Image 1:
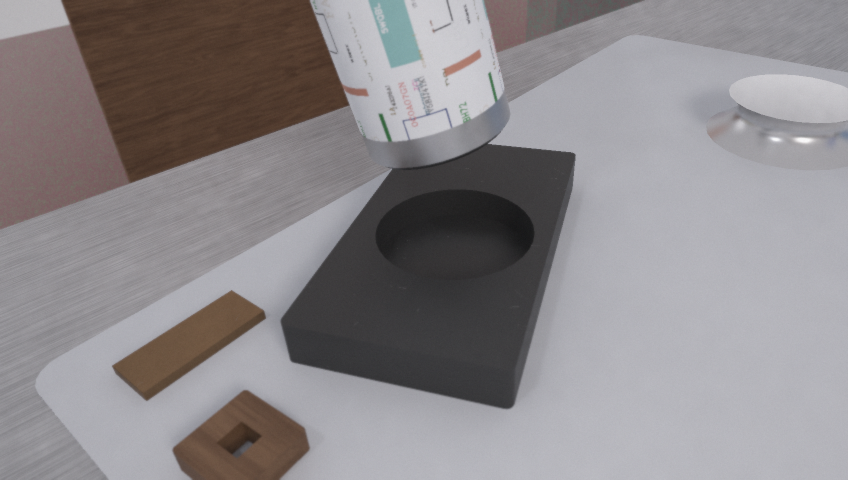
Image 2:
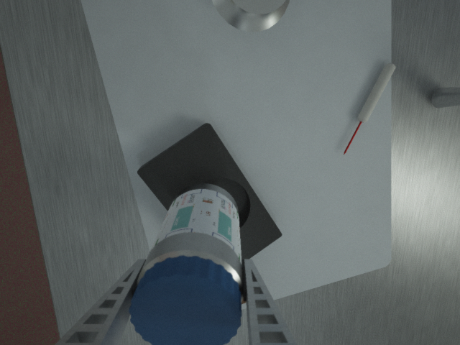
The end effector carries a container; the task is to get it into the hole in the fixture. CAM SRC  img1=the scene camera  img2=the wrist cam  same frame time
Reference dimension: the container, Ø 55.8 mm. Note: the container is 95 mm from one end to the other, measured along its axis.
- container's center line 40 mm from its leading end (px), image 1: (407, 32)
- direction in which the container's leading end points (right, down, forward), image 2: [0.00, -0.37, 0.93]
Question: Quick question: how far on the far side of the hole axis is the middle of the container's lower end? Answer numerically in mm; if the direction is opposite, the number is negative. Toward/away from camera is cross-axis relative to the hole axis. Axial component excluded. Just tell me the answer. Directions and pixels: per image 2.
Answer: -13.6
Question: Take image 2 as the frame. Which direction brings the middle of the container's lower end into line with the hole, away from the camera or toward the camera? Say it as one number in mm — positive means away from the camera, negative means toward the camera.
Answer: 13.6
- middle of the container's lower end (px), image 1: (439, 135)
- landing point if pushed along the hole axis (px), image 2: (201, 200)
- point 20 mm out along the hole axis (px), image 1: (452, 185)
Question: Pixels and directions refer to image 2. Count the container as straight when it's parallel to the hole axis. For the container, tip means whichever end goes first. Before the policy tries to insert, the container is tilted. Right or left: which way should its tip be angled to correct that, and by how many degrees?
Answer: Left, 13 degrees
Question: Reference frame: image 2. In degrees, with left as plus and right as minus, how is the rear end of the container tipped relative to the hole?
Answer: +13°
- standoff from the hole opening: 30.9 mm
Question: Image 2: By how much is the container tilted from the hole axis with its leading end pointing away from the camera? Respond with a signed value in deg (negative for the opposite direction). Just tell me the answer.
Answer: -5
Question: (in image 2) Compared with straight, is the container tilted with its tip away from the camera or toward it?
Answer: It's tilted with its tip toward the camera.
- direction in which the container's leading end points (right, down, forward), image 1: [0.29, 0.81, 0.52]
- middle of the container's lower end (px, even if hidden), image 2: (204, 213)
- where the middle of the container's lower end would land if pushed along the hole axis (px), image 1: (442, 204)
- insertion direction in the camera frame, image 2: [-0.19, -0.21, 0.96]
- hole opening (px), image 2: (220, 208)
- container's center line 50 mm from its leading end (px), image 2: (197, 253)
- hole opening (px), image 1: (454, 230)
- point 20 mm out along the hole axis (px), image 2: (223, 216)
